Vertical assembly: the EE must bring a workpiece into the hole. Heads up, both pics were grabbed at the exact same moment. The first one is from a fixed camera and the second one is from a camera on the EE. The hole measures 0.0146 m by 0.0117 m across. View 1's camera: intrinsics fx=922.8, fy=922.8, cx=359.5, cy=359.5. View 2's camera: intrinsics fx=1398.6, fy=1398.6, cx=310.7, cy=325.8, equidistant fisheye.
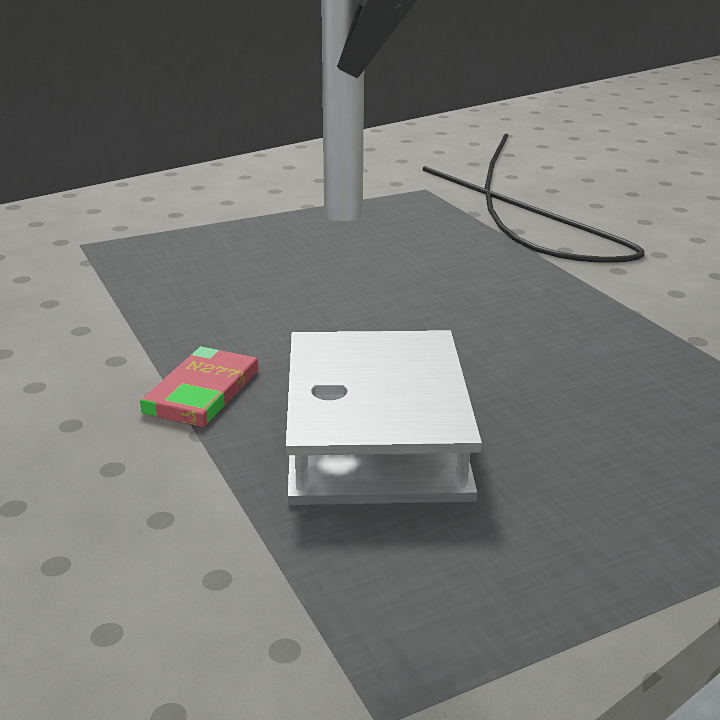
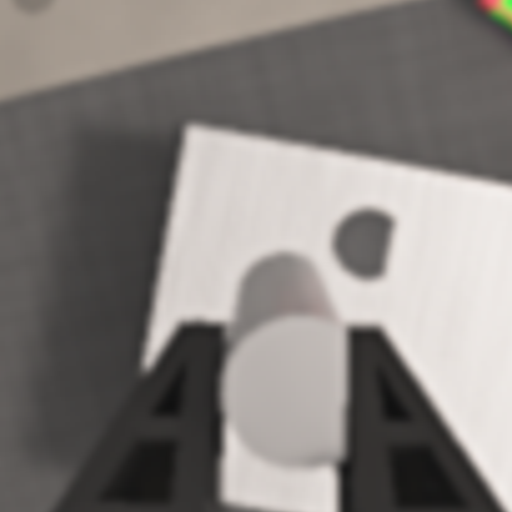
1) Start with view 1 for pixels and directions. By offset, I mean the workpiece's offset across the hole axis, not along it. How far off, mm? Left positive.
-5.6 mm

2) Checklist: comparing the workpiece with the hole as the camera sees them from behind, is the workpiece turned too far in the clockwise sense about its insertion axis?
No

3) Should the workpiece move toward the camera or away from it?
away
